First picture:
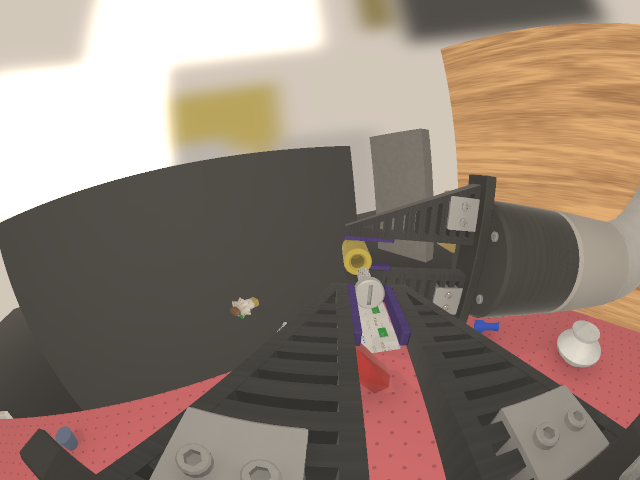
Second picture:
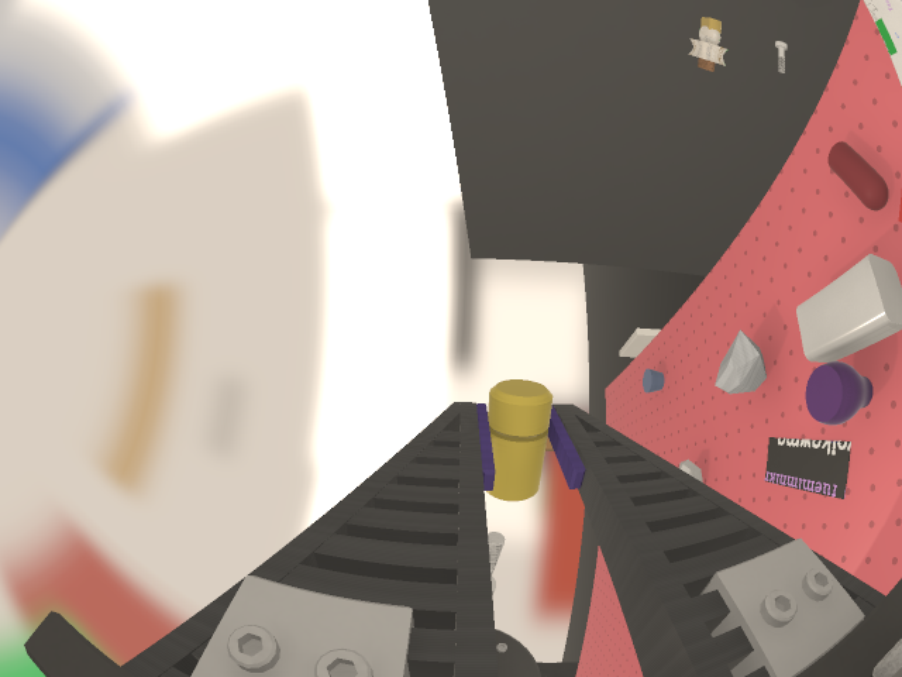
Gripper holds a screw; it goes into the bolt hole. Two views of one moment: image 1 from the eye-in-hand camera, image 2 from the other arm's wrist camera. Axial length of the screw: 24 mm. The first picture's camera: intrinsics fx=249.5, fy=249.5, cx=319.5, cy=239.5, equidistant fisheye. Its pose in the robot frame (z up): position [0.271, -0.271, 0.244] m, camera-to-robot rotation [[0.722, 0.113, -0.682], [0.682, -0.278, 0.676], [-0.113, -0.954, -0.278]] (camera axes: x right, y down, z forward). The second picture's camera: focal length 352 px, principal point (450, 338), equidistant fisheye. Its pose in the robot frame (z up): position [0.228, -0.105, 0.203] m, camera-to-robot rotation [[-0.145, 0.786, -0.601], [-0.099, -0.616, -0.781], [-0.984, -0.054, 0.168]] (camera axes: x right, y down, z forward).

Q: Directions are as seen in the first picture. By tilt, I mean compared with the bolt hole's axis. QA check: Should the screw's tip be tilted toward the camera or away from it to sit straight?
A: The tip should be tilted 7° toward the camera.
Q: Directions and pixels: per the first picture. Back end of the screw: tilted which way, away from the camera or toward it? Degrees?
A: Toward the camera, 7°
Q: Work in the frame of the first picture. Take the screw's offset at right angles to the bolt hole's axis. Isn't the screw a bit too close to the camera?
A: Yes
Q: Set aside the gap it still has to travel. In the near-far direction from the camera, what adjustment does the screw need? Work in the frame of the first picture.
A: Move it farther from the camera.
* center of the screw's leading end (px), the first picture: (363, 273)
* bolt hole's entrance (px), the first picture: (357, 262)
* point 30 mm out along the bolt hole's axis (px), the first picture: (365, 293)
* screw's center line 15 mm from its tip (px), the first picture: (366, 285)
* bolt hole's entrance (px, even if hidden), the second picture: (510, 485)
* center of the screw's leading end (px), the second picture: (495, 537)
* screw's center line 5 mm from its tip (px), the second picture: (491, 550)
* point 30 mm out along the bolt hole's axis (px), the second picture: (497, 570)
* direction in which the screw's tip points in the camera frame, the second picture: [0.15, -0.96, -0.24]
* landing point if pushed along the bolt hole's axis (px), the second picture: (502, 486)
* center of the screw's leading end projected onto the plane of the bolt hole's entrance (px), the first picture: (358, 258)
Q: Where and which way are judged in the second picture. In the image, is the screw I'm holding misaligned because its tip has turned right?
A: Yes
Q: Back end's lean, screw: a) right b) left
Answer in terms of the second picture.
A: b
